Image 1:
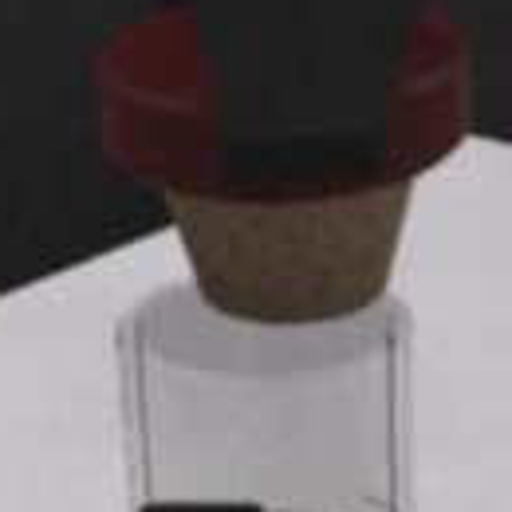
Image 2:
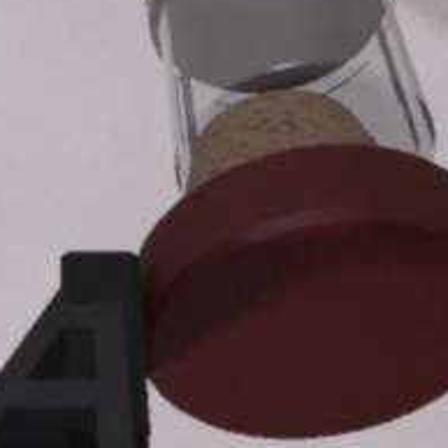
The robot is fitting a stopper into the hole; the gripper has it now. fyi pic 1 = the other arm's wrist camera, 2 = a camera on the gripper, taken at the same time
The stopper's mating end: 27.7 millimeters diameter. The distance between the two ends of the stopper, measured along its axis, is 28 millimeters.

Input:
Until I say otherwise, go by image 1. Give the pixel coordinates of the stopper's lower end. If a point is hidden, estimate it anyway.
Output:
(293, 282)
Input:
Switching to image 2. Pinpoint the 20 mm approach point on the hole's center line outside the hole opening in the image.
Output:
(332, 286)
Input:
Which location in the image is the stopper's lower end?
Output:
(276, 154)
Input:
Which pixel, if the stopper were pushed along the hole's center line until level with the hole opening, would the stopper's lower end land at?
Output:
(273, 140)
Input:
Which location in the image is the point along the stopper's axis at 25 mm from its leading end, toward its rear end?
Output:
(321, 320)
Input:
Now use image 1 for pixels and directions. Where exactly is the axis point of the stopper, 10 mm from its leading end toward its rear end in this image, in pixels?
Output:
(289, 199)
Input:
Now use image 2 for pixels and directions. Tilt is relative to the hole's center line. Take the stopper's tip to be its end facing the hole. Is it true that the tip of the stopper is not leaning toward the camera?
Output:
No
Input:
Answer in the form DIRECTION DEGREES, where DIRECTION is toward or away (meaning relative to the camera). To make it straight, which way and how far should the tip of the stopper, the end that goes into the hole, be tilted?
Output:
away 2
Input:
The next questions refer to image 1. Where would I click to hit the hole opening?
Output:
(263, 320)
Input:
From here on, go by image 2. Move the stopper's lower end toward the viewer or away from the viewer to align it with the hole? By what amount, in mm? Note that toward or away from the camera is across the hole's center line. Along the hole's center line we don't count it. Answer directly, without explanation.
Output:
away, 4.8 mm
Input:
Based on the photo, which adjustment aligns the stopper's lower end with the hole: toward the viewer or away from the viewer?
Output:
away
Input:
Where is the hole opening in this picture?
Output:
(304, 162)
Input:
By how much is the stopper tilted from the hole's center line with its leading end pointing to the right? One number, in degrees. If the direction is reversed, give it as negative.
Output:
-3
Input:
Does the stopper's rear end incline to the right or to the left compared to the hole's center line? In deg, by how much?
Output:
right, 3°
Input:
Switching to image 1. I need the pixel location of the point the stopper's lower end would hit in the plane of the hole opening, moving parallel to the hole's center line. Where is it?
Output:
(294, 303)
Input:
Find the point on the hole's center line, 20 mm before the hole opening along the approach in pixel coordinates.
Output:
(255, 146)
